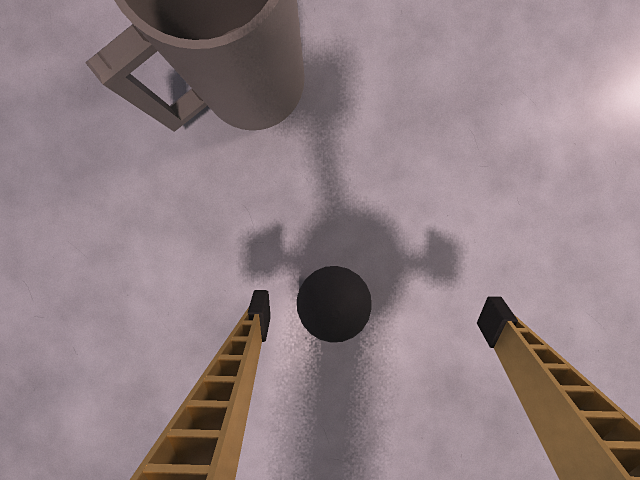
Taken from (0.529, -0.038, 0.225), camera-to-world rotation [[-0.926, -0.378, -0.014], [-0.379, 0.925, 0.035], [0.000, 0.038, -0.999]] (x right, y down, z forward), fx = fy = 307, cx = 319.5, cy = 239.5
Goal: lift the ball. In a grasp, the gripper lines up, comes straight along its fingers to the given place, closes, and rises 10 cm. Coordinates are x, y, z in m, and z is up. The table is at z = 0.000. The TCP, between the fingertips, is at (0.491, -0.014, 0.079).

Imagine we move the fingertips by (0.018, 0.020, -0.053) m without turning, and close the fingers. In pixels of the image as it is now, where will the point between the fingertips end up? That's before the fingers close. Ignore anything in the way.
(323, 303)

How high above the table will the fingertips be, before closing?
0.026 m

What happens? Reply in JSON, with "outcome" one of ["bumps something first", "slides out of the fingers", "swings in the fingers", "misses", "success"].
{"outcome": "success"}
